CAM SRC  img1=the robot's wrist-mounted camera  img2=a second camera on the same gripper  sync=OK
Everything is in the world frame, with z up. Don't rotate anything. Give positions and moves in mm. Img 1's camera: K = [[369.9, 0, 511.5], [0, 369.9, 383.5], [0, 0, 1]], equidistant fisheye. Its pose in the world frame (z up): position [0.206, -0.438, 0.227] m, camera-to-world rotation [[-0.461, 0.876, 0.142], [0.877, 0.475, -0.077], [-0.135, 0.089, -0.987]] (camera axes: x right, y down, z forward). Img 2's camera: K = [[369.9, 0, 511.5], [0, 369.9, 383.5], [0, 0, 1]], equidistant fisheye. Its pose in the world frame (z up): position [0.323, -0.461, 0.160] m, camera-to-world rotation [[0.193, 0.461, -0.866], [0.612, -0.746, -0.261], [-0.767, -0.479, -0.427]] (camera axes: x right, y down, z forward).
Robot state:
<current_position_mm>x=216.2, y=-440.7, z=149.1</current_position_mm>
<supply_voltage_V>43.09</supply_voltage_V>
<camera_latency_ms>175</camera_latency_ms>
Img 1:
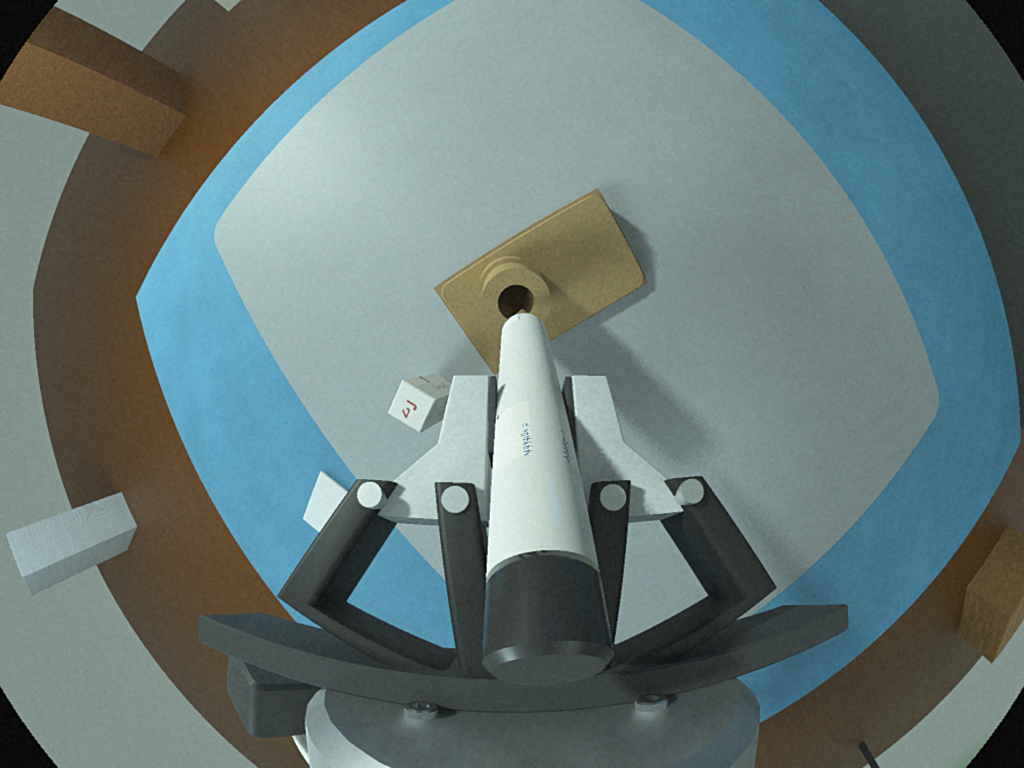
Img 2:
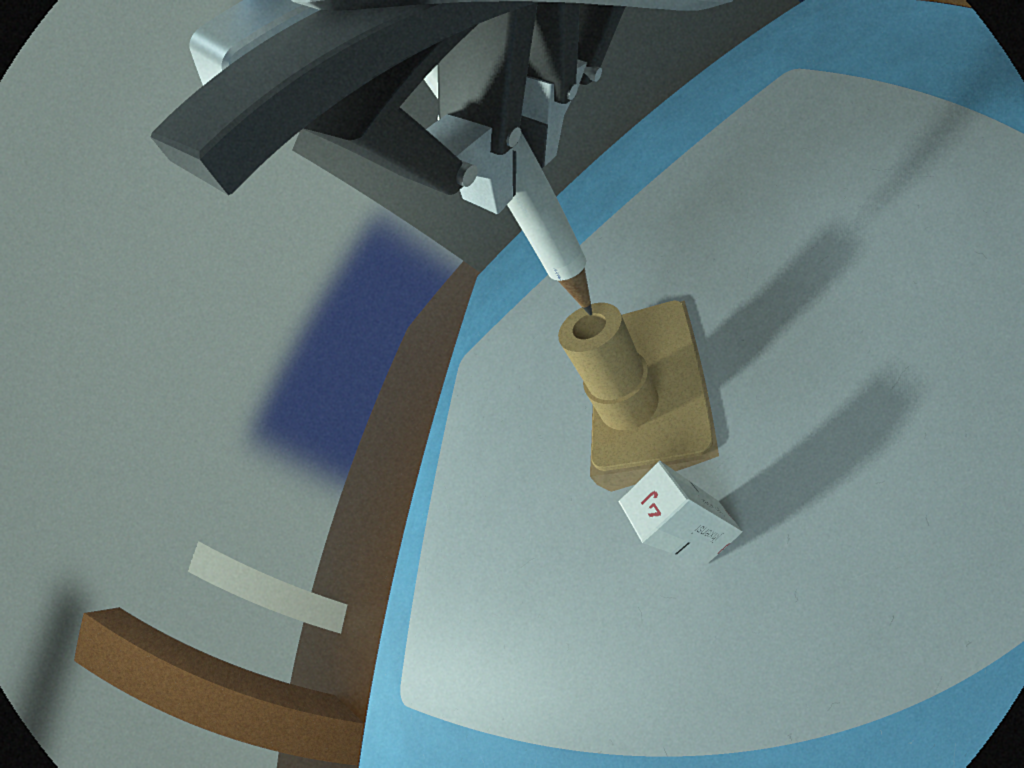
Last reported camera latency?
175 ms
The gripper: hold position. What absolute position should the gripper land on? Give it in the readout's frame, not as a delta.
x=216.2, y=-440.7, z=149.1
